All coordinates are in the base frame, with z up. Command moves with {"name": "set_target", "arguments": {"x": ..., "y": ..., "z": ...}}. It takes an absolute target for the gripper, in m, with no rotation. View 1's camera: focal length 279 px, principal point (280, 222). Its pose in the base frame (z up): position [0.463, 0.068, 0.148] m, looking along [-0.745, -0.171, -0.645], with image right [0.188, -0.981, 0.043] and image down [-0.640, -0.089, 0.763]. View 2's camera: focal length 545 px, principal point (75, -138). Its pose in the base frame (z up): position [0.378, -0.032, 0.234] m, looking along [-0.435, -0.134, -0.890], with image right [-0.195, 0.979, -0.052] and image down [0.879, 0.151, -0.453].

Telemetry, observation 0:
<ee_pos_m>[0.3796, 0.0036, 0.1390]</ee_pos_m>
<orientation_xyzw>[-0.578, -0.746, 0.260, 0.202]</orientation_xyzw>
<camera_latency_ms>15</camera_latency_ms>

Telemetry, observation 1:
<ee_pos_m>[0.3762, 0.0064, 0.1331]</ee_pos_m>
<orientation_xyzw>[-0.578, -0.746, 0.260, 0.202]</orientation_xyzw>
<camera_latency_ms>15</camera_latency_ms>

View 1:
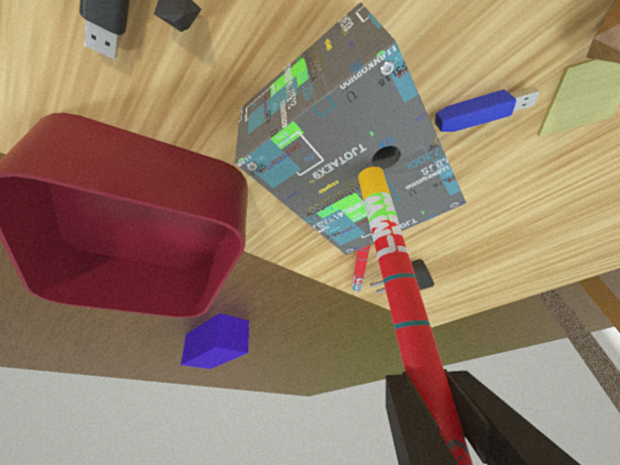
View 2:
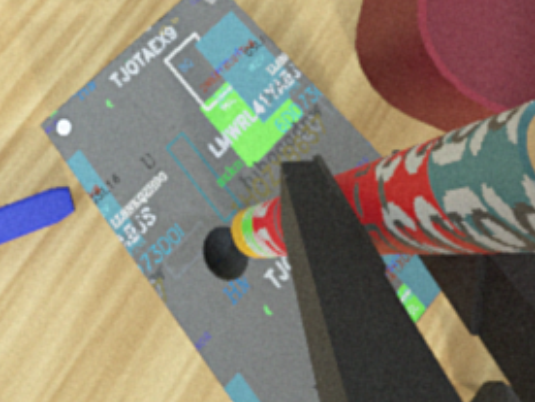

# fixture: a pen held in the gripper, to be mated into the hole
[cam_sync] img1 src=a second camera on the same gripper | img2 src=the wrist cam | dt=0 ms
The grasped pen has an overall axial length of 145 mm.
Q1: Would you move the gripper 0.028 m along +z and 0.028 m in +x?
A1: {"name": "set_target", "arguments": {"x": 0.4042, "y": 0.0064, "z": 0.1611}}
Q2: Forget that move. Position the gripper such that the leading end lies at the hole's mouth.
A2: {"name": "set_target", "arguments": {"x": 0.3826, "y": 0.0007, "z": 0.1292}}
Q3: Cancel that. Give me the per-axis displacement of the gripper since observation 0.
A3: [-0.0034, 0.0028, -0.0059]
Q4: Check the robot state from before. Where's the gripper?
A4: [0.3762, 0.0064, 0.1331]
